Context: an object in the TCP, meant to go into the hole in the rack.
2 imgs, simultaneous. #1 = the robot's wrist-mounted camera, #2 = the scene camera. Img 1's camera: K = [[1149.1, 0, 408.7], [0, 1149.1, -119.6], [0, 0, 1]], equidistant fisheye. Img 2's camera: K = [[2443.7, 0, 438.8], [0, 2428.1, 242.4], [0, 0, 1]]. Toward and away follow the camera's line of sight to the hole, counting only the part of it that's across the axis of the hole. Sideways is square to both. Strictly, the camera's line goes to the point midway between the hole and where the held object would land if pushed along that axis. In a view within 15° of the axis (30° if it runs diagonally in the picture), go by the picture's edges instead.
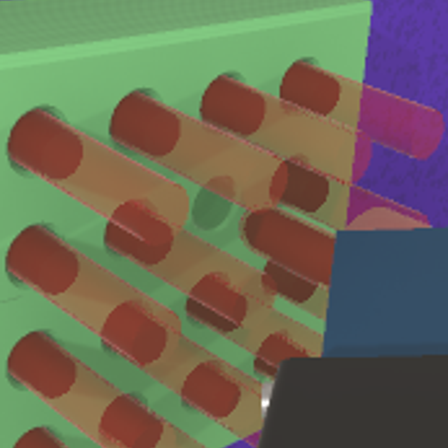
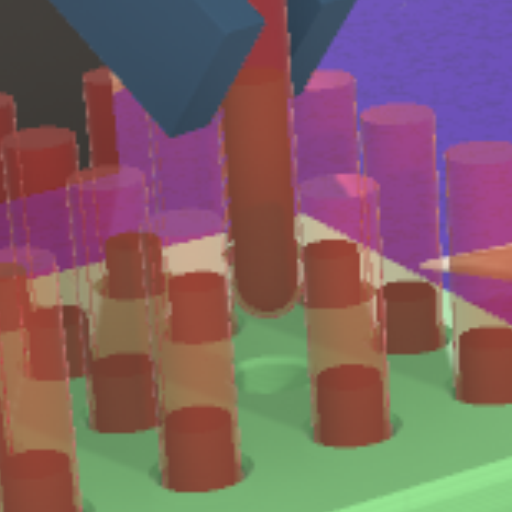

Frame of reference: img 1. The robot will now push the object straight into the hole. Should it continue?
Yes. It's lined up and straight, so slide it straight in.
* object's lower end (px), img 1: (246, 220)
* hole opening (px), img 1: (216, 205)
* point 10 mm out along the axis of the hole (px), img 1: (256, 226)
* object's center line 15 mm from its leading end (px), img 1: (311, 252)
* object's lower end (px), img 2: (269, 315)
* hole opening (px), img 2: (272, 373)
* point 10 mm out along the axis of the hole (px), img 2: (267, 296)
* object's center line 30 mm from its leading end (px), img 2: (252, 72)
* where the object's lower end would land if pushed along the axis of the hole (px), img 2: (273, 374)
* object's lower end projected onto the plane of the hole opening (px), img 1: (216, 204)
